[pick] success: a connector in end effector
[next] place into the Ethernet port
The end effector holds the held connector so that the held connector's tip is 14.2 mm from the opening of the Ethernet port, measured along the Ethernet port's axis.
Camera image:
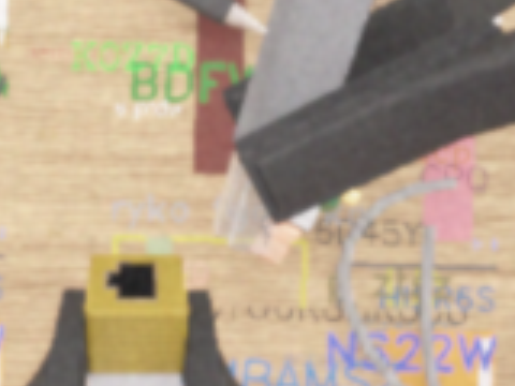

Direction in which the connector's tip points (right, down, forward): [-0.21, 0.79, 0.58]
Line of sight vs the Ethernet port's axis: 54 deg
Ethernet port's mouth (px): [136, 280]
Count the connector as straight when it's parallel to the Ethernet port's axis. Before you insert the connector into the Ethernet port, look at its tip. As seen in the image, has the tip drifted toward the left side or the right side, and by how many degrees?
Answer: The left side, 10 degrees
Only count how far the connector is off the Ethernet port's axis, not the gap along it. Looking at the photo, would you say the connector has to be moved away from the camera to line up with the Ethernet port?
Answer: Yes
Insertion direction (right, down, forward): [-0.04, 0.81, 0.59]
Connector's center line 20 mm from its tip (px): [277, 133]
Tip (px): [244, 235]
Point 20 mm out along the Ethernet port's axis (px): [138, 190]
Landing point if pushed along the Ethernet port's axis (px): [236, 298]
